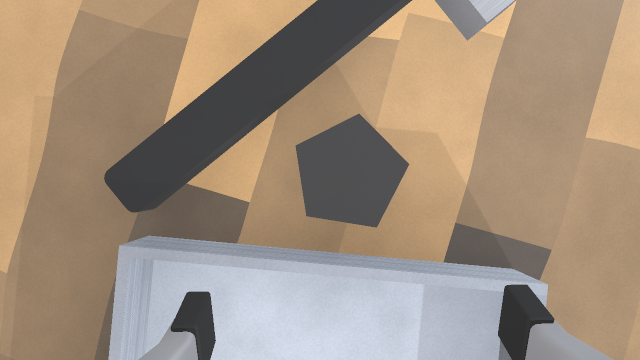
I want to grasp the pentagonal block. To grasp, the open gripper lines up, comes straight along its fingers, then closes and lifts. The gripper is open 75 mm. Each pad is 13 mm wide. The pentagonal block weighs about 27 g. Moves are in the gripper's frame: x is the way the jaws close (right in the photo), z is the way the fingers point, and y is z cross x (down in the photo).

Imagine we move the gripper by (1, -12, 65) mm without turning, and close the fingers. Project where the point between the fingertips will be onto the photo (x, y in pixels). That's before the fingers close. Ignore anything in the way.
(343, 183)

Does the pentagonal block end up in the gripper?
Yes.

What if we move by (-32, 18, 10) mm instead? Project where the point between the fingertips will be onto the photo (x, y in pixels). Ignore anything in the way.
(245, 347)

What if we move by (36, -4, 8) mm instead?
(484, 281)

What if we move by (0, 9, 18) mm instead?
(351, 302)

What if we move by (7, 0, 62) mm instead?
(360, 214)
